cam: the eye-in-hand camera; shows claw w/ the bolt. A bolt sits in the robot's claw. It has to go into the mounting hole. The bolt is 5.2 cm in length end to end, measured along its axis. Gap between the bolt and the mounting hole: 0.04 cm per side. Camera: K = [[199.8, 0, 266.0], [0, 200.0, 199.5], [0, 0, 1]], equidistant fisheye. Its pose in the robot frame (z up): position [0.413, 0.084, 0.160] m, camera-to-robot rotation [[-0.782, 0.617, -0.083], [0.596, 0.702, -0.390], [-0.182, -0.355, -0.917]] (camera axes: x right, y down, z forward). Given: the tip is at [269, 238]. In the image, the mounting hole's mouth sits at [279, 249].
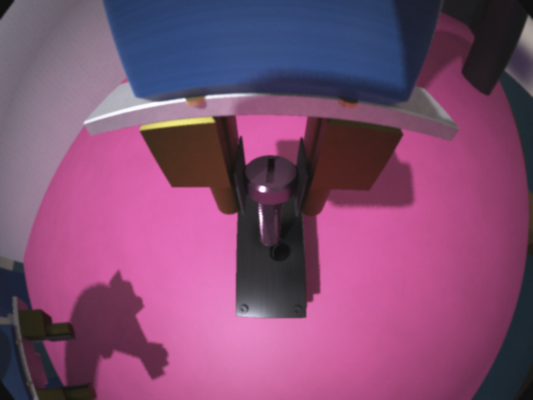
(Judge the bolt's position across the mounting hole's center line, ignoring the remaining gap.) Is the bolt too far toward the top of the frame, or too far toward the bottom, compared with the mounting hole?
Too far toward the top

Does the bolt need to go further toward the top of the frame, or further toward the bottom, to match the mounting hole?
Further toward the bottom

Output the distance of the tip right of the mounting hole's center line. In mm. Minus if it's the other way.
-4.6

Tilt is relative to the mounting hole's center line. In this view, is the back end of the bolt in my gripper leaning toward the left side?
No

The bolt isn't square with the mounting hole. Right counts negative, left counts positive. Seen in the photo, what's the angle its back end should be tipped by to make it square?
10°

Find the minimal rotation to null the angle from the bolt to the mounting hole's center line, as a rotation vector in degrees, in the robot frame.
[-11, 20, 0]

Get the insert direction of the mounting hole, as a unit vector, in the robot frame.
[0.00, 0.00, -1.00]

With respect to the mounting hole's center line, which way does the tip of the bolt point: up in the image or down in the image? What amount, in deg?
Down, 21 deg
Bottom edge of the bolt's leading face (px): [269, 246]
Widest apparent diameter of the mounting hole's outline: 20 px
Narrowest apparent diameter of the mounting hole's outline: 20 px
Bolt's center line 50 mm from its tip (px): [270, 173]
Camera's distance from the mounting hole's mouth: 12.7 cm
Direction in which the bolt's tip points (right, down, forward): [0.00, 0.67, 0.75]

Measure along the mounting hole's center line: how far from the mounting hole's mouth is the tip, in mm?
Hard to tell from nearly end-on: probably 3 to 17 mm. A side view would settle it.
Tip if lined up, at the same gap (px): [277, 248]
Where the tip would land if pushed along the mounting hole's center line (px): [272, 240]
